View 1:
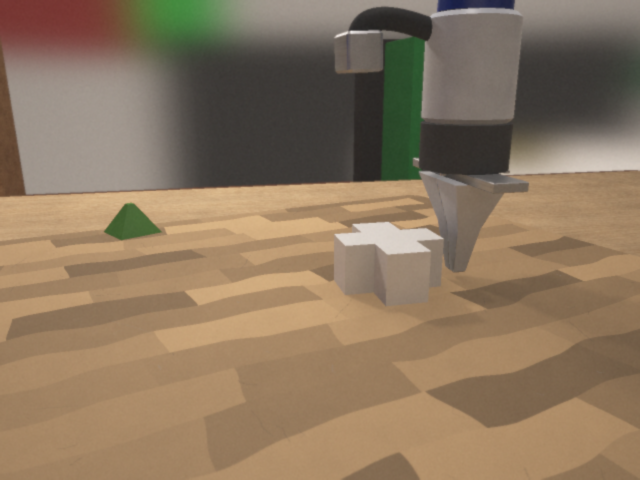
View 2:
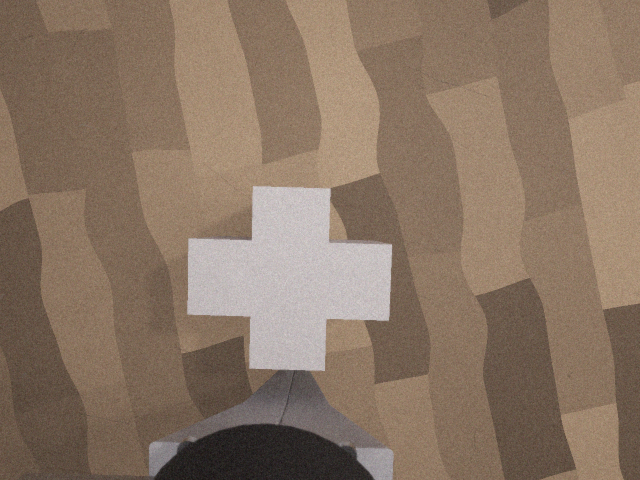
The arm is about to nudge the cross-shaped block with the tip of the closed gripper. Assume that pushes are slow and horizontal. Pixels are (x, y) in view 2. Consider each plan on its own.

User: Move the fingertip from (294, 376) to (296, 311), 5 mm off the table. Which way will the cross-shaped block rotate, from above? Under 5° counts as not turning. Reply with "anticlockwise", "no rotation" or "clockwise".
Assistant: no rotation

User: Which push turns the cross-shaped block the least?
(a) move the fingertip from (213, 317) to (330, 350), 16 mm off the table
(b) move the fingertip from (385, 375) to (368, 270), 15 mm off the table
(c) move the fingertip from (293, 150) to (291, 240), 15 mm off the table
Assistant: (c)

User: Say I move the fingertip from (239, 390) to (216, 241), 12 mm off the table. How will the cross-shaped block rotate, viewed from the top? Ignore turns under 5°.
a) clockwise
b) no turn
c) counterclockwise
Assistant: a

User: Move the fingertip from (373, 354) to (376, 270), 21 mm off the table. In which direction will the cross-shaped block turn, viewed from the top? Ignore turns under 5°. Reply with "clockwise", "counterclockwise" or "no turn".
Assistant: counterclockwise

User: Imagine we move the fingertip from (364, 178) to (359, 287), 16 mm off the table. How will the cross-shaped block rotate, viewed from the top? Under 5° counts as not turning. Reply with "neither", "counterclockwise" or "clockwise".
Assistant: clockwise

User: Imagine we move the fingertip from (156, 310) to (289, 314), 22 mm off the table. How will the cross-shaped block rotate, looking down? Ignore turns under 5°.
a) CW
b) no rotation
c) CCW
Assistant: c

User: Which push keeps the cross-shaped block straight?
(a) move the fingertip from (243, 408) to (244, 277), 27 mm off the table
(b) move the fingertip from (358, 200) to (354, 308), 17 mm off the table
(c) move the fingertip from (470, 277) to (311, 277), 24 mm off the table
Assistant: (c)

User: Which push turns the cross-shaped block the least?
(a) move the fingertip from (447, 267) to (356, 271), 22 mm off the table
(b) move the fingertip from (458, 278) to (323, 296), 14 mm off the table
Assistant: (a)
